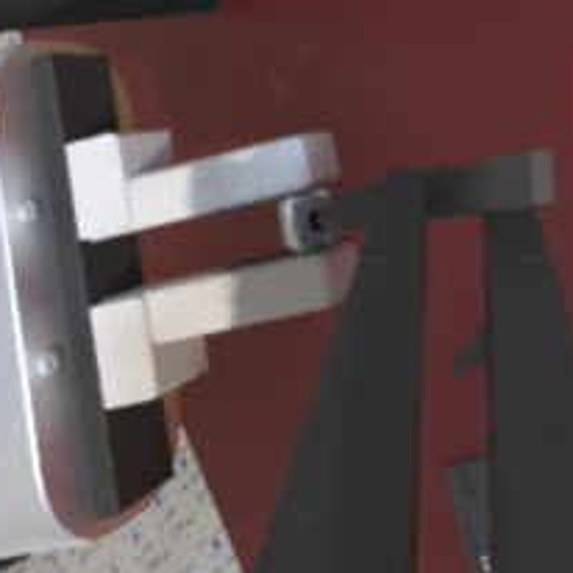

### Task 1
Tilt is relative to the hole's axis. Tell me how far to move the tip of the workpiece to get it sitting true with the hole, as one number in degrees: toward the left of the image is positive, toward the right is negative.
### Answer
-15°

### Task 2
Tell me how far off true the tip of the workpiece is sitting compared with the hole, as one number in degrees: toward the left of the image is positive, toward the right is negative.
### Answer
15°

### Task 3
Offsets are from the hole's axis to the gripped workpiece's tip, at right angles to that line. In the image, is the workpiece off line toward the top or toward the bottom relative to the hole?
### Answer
Toward the top

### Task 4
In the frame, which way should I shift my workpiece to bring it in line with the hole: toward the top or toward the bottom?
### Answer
bottom

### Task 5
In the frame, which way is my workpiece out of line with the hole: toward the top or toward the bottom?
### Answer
top

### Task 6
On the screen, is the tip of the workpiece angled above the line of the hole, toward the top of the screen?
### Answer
No

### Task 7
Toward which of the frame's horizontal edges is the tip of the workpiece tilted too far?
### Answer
Toward the bottom edge

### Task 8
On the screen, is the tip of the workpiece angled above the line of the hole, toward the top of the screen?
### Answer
No
